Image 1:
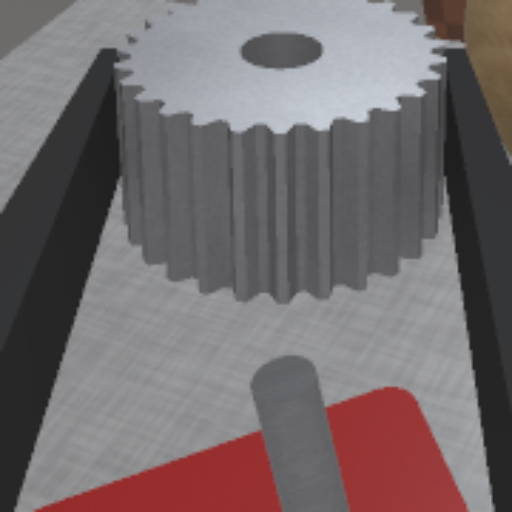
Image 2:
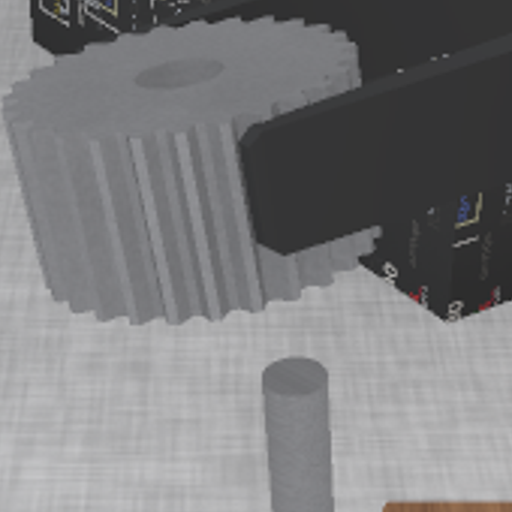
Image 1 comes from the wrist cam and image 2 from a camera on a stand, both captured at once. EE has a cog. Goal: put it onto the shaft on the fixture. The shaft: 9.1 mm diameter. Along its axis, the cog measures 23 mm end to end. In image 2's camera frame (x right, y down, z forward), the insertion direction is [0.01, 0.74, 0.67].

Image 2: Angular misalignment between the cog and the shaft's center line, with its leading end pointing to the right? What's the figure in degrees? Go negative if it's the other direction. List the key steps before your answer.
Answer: Leading end at (212, 249)
20 mm back along its center line: (183, 96)
If it were straight, that would be at (199, 106)
The difference has a component of 15.3 px to the left
At about 8.34 px/mm, that's 15.3 / 8.34 = 1.8 mm
Its rear end leans asin(1.8 / 20) = 5° that way, so its leading end points to the right
So: 5
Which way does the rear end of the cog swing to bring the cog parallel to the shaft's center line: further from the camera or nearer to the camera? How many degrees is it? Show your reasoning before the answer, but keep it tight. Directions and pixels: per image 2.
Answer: If it were straight, the cog would be seen about 58° from end-on
It's seen about 68° from end-on
Its rear end leans 68 - 58 = 10° further from the camera, so its leading end points nearer to the camera
So: Nearer, 10 degrees
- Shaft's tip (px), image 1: (283, 378)
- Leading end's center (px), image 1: (284, 202)
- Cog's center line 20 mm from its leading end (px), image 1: (282, 70)
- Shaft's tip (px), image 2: (294, 376)
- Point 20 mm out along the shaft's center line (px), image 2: (286, 251)
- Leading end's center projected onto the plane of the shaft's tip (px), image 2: (225, 383)
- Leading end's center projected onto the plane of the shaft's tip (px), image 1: (314, 332)
